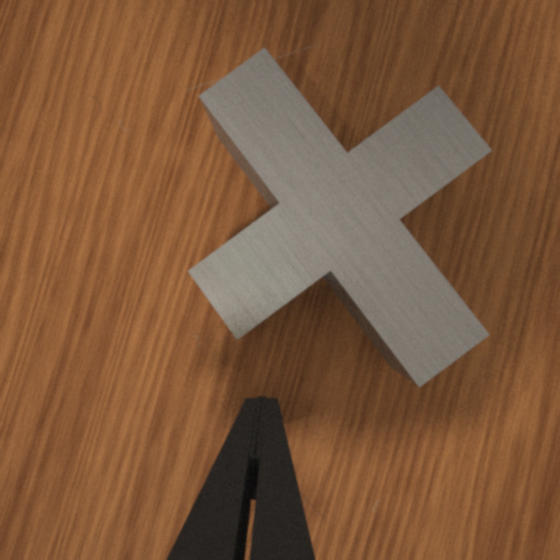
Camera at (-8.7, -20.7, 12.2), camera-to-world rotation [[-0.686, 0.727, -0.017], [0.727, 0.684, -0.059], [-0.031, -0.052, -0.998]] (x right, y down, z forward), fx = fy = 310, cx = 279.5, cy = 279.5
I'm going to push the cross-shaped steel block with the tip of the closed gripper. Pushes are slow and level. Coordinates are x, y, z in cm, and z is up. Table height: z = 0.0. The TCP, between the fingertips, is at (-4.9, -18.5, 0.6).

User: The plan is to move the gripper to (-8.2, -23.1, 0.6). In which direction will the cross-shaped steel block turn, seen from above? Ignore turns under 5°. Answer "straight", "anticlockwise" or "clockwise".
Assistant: clockwise

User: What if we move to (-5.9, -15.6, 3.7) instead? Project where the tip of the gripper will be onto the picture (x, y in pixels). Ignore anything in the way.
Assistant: (359, 507)
